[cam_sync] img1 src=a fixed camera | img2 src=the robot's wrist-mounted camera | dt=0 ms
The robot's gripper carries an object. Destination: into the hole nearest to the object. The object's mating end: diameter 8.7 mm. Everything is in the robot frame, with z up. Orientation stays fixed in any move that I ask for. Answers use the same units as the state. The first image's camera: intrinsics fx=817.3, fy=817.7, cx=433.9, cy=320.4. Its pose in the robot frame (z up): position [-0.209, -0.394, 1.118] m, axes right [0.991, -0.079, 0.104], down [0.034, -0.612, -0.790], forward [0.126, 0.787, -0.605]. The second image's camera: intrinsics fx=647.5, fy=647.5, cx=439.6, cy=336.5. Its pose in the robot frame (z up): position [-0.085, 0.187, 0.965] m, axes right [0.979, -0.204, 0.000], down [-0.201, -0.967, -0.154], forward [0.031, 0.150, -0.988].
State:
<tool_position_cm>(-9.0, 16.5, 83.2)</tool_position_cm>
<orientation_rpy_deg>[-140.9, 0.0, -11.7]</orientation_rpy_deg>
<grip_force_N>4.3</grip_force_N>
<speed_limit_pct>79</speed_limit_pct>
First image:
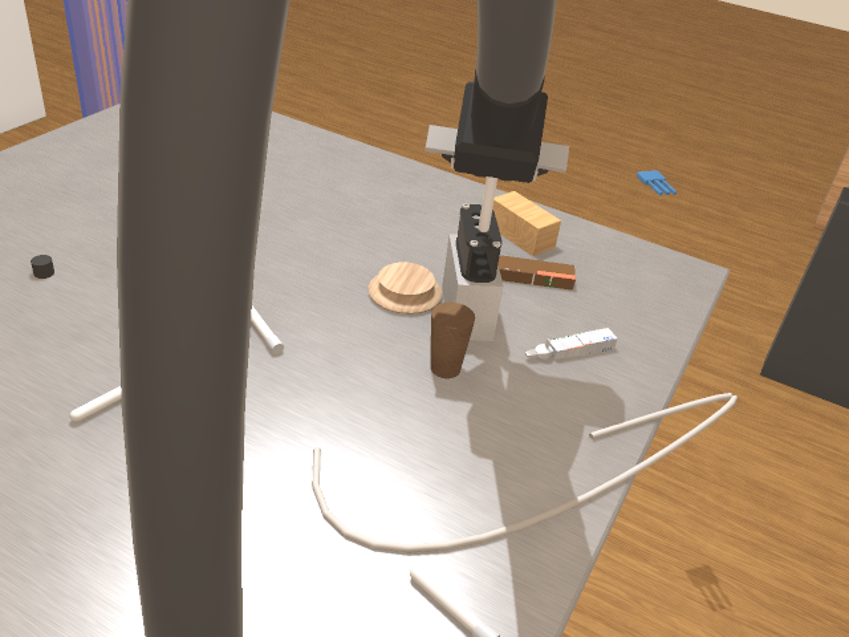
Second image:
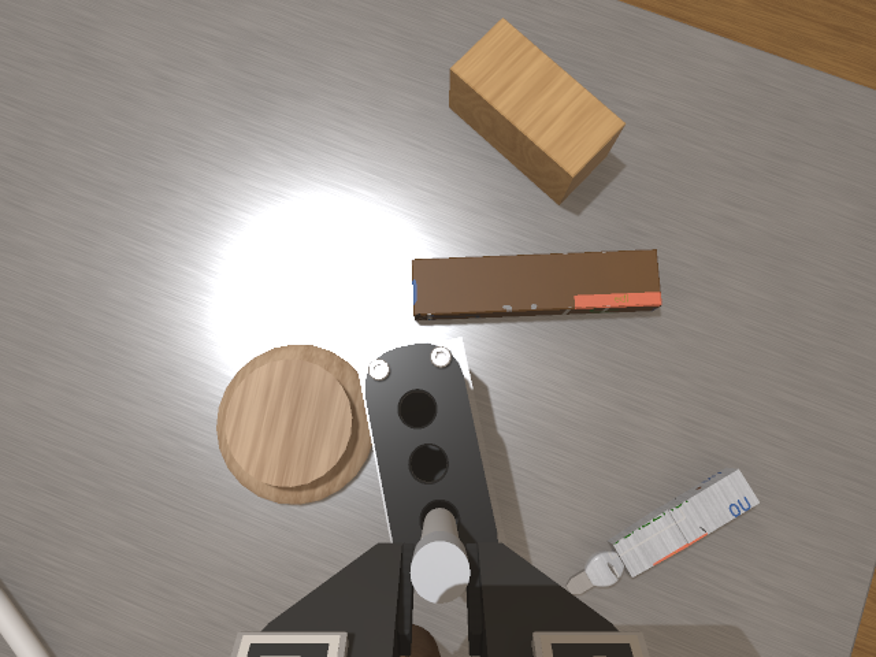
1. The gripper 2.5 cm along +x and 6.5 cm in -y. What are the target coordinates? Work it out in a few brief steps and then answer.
Now at (-9.0, 16.5, 83.2)
Move by (2.5, -6.5, 0.0)
x: -9.0 + 2.5 = -6.5
y: 16.5 - 6.5 = 10.0
z: 83.2 + 0.0 = 83.2
Answer: (-6.5, 10.0, 83.2)
